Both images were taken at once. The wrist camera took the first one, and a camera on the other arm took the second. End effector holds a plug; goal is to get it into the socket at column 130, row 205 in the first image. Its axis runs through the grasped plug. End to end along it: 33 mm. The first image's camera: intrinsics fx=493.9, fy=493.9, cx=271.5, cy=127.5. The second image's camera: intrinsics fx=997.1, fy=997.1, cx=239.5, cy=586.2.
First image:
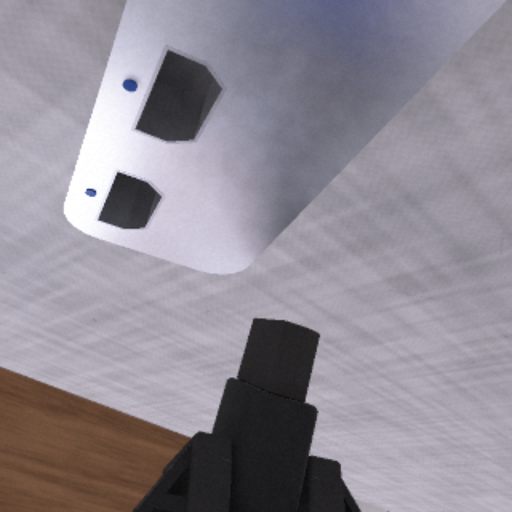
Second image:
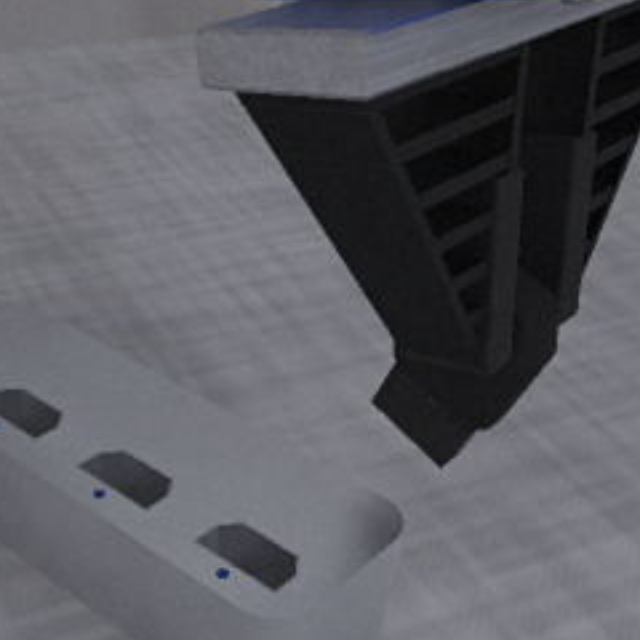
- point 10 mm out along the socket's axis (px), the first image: (112, 254)
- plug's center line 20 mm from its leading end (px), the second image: (474, 346)
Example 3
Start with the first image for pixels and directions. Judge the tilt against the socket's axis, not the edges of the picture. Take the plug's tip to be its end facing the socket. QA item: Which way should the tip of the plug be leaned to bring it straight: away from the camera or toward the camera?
The tip should be leaned 20° away from the camera.
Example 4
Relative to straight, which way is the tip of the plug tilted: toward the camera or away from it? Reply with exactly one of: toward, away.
toward
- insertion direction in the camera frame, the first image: [0.10, -0.71, 0.70]
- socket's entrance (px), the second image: (252, 552)
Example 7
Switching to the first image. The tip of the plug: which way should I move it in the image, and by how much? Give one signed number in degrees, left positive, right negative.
7°
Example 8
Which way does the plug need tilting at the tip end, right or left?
Left
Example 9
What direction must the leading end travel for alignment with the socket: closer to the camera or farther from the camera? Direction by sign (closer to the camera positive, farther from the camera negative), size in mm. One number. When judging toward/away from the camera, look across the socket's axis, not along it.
15
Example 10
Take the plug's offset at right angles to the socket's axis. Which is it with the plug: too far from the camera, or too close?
Too far from the camera, 15 mm.
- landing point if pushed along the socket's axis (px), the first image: (291, 277)
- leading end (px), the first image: (287, 325)
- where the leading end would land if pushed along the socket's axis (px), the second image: (410, 470)
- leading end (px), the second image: (419, 425)
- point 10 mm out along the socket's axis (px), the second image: (255, 505)
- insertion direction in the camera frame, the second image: [-0.04, 0.71, 0.70]
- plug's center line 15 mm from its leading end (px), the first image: (265, 412)
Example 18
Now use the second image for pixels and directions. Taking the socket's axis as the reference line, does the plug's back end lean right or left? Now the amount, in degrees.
17° right
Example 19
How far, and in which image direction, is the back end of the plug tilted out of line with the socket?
17° to the right
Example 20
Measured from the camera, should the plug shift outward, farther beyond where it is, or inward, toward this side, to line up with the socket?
Inward
